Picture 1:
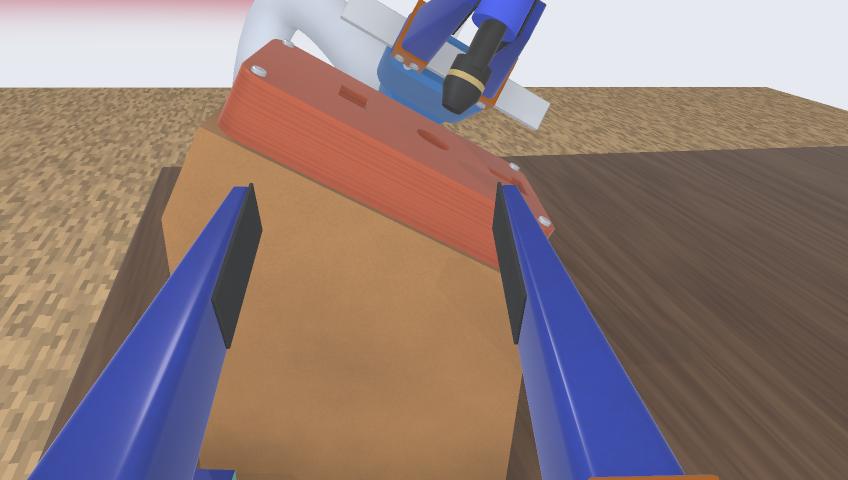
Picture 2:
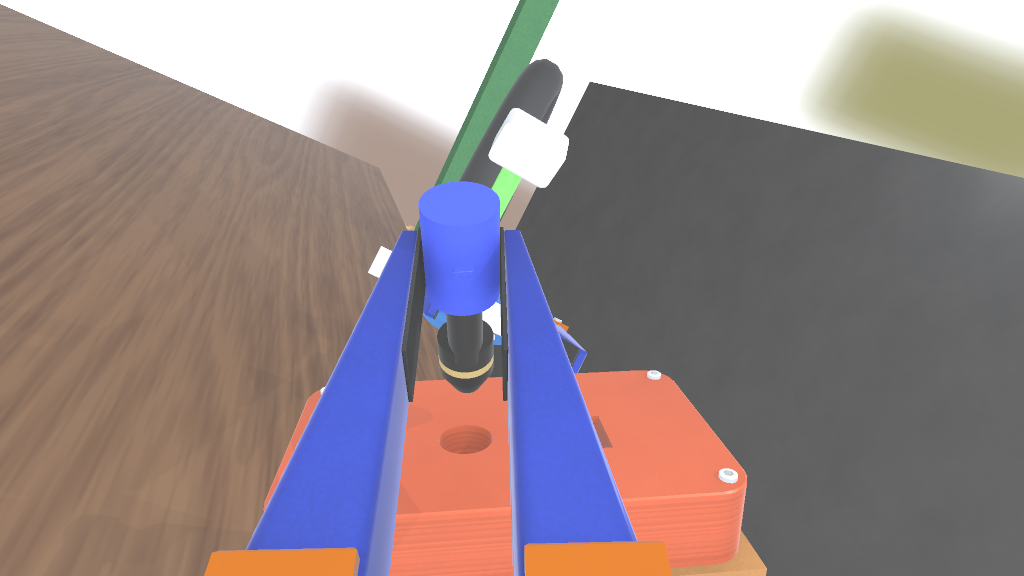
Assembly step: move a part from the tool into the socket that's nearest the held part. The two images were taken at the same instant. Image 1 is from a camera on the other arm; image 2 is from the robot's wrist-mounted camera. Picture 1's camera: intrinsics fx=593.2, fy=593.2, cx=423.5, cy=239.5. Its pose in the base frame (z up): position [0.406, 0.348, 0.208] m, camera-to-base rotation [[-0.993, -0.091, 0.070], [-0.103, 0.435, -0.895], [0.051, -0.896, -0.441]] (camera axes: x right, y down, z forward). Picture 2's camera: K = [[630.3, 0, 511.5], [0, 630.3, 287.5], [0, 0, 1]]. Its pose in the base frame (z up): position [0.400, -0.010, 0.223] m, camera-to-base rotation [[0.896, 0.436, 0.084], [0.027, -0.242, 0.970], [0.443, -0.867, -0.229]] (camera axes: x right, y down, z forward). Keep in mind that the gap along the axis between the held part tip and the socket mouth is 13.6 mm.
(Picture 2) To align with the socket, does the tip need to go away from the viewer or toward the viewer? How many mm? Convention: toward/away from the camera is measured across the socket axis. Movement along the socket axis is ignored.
toward, 5.4 mm

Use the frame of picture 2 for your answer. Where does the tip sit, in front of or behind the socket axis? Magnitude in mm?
behind, 5.4 mm

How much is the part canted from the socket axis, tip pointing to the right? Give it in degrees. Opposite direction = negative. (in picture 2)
1

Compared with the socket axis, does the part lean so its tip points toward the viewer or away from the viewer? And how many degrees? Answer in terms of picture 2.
away, 22°

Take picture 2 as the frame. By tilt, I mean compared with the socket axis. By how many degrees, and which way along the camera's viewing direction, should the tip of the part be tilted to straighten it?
22° toward the camera

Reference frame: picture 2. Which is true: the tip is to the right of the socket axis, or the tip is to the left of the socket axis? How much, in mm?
right, 0.8 mm

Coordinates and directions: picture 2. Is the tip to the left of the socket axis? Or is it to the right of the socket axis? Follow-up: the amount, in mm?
right, 0.8 mm
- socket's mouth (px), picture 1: (433,139)
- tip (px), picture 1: (451,109)
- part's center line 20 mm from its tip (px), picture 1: (477,57)
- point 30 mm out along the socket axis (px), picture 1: (476,65)
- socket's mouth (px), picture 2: (465,439)
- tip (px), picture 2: (467,382)
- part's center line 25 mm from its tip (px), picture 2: (464,312)
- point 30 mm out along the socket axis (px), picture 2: (462,332)
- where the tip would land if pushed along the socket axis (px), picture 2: (468,428)
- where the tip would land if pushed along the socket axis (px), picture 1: (432,142)

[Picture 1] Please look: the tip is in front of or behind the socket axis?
in front

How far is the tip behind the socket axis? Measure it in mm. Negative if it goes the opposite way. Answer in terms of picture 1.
-5.5
